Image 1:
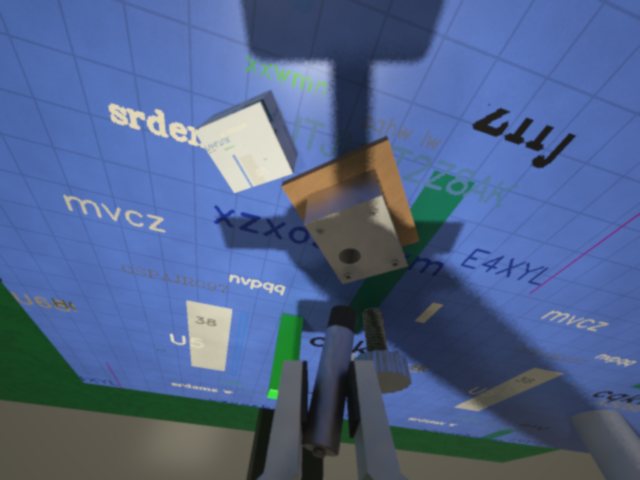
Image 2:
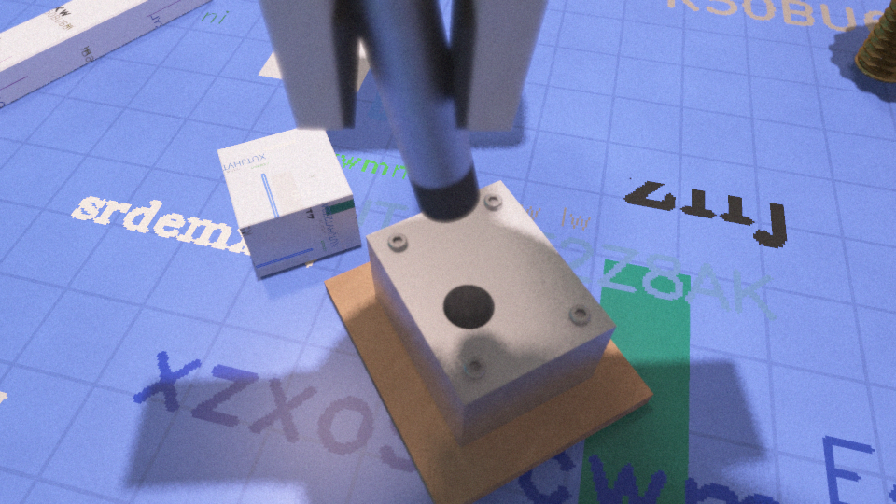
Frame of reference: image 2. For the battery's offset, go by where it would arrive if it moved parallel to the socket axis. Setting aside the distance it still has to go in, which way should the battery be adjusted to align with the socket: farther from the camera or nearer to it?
Nearer

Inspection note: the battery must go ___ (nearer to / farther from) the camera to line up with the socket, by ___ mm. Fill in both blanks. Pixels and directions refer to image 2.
Nearer to, 0.8 mm

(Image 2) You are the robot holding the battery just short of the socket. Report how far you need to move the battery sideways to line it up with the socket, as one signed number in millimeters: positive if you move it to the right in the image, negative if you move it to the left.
+4.5 mm

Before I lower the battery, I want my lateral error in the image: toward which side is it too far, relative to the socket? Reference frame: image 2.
The left.

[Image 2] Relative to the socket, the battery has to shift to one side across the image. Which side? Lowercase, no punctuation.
right

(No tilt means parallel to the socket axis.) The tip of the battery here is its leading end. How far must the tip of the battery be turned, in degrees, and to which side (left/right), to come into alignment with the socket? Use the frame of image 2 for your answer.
11 degrees, left

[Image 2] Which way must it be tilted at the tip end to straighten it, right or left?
left
